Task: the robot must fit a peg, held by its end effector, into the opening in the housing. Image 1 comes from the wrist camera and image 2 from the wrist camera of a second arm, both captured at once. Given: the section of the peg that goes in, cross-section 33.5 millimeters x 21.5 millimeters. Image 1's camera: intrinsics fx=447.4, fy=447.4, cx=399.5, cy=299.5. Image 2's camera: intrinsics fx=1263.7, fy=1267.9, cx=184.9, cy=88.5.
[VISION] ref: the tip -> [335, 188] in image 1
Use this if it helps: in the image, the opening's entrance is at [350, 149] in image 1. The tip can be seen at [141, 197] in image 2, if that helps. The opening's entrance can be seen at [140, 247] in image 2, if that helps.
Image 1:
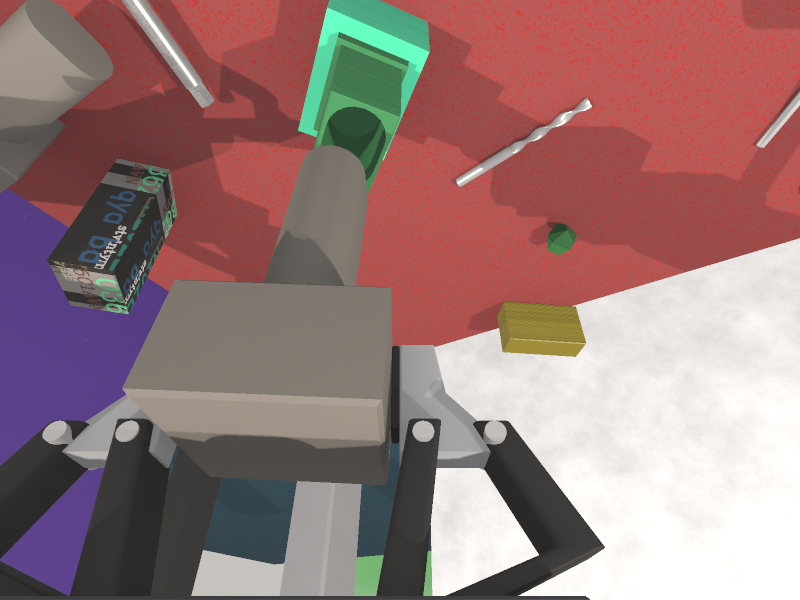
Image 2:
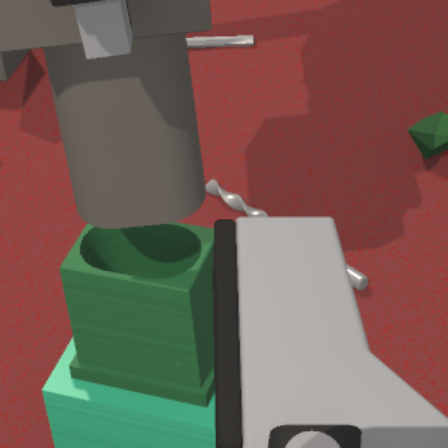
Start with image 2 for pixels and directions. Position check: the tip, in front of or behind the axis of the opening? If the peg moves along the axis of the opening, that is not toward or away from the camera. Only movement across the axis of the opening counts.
In front

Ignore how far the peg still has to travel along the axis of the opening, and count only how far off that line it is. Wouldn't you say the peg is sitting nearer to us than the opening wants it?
Yes

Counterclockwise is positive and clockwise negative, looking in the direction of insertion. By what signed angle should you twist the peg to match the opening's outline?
-22°

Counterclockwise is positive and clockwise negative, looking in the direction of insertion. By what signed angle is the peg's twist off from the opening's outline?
+22°

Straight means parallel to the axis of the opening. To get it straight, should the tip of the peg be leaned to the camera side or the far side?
Lean it 2° to the camera side.

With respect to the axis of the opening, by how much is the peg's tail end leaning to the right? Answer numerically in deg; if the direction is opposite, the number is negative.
-1
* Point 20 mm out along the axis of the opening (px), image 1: [345, 183]
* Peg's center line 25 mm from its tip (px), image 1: [324, 238]
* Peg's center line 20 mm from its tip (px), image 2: [130, 136]
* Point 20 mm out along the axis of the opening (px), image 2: [131, 188]
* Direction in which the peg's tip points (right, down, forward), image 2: [0.11, 0.81, 0.58]
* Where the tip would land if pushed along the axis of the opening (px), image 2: [149, 256]
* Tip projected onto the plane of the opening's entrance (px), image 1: [341, 155]
